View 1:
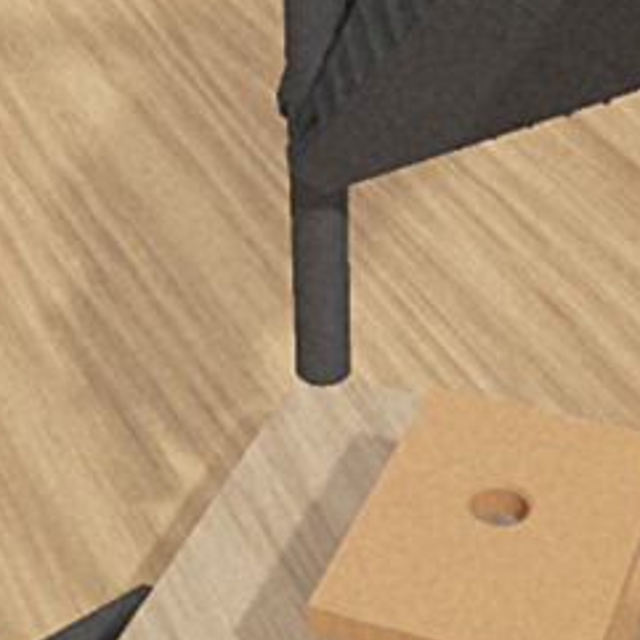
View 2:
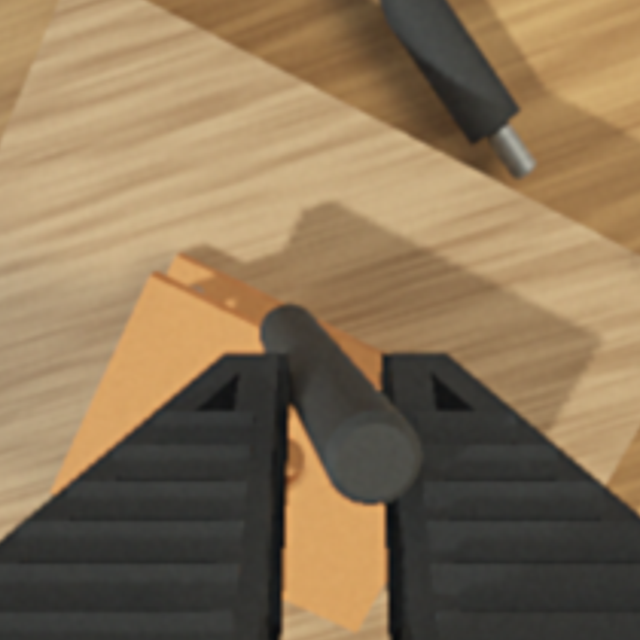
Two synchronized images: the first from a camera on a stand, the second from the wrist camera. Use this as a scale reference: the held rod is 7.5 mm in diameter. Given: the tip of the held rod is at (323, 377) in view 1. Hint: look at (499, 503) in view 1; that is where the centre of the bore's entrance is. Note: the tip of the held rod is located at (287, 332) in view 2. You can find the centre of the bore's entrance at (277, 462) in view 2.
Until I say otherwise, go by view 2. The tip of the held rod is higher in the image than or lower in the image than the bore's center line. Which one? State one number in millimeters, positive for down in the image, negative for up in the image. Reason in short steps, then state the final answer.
Tip at (287, 332), bore at (277, 462)
Gap along the axis ≈ 21.7 mm
Pushed straight in, it lands at (294, 303)
Its miss has a component of 159.0 px up in the image
Scale that way ≈ 6.45 px/mm
Offset = 159.0 / 6.45 = 24.7 mm
So: -24.7
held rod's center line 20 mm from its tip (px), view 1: (320, 238)
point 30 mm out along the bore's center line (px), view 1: (514, 328)
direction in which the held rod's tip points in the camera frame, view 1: [0.03, 0.89, 0.46]
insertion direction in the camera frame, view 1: [0.01, 0.80, 0.60]
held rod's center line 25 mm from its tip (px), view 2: (317, 375)
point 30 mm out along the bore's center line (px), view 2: (264, 540)
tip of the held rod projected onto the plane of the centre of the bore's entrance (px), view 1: (323, 500)
